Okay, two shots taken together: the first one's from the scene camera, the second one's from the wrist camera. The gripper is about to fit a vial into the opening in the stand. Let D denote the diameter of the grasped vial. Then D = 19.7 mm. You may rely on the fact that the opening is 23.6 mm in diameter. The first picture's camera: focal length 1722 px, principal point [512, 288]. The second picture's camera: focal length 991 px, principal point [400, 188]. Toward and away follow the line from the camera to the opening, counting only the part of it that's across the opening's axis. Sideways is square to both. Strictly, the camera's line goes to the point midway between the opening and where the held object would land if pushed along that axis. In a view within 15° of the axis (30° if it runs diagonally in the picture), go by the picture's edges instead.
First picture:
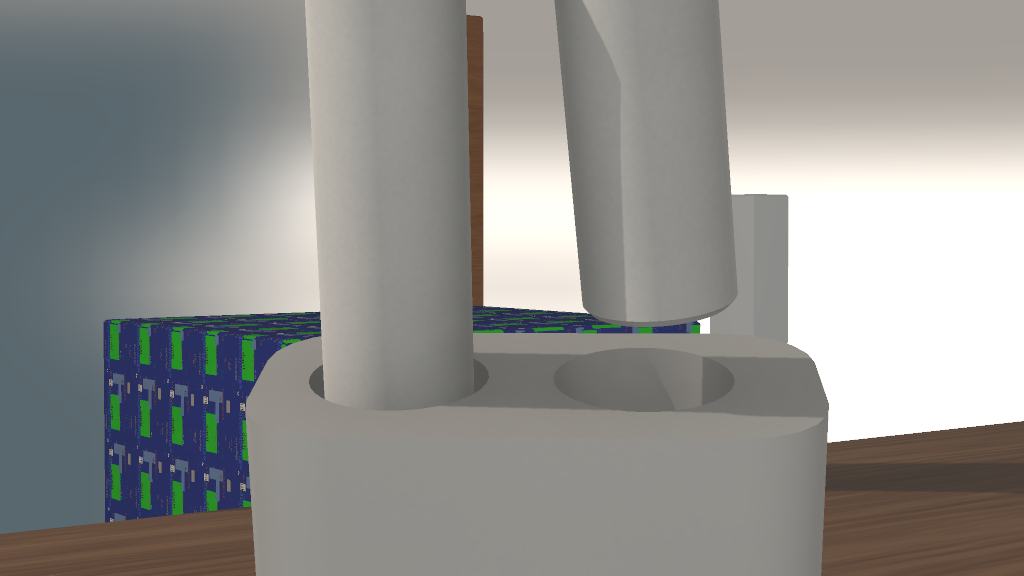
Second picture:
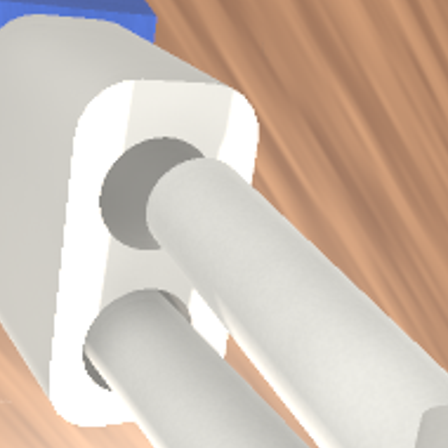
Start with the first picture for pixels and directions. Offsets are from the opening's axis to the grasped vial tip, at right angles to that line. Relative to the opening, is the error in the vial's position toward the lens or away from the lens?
Toward the lens

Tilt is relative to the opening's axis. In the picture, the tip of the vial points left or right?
right

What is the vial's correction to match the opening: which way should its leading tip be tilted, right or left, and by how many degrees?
Left, 5.1 degrees

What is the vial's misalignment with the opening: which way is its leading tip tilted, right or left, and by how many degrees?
Right, 5.1 degrees

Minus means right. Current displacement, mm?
-2 mm
